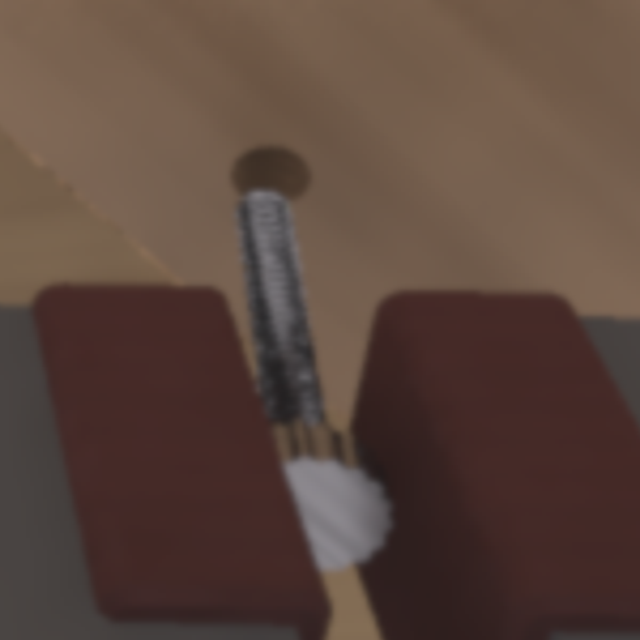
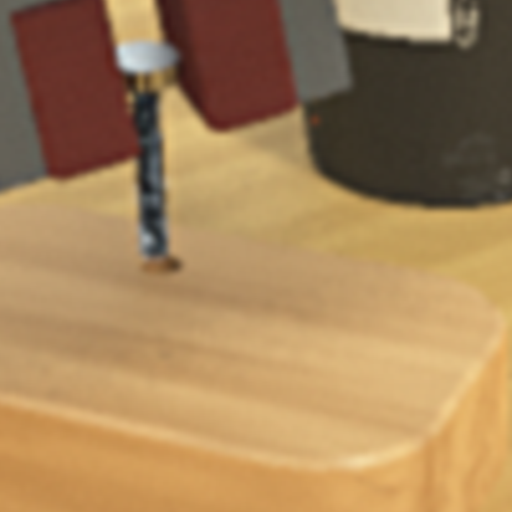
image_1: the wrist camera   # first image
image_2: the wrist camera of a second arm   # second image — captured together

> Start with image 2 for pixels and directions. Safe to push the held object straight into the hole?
No. Shift the held object 2.2 mm to the near side. Then slide it straight in.

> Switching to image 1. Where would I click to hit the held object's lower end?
(262, 210)

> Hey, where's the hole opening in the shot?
(270, 176)

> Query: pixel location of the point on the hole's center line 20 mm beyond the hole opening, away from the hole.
(303, 465)

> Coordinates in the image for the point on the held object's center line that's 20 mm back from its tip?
(306, 497)

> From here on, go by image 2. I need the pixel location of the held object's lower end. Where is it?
(154, 253)

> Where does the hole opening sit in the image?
(160, 264)

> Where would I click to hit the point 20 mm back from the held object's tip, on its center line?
(143, 67)

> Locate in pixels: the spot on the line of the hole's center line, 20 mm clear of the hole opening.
(152, 75)

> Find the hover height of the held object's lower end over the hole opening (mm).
0.2 mm

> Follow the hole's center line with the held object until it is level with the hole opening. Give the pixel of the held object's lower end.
(154, 255)

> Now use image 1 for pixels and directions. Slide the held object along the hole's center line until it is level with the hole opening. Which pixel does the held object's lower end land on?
(262, 207)

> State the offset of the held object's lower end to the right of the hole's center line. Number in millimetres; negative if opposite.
-0.6
